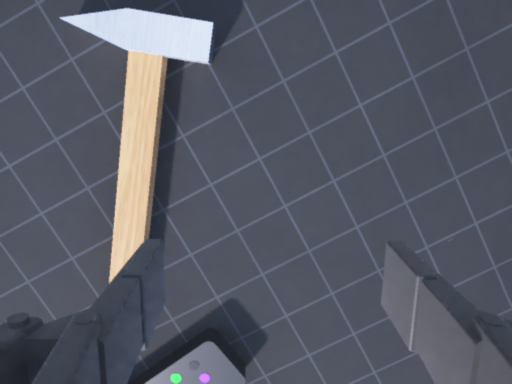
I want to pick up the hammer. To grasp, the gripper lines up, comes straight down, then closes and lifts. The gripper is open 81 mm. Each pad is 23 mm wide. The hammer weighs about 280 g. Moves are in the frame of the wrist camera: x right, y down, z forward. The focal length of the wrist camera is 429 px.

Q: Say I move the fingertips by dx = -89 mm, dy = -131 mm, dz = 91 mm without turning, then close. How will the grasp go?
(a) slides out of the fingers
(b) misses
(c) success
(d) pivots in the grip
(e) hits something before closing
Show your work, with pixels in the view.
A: Open fingertips: (45, 17) and (184, 19)
Their height above the table: 10 mm
Way in: a finger hits the hammer at (192, 40).
Answer: e
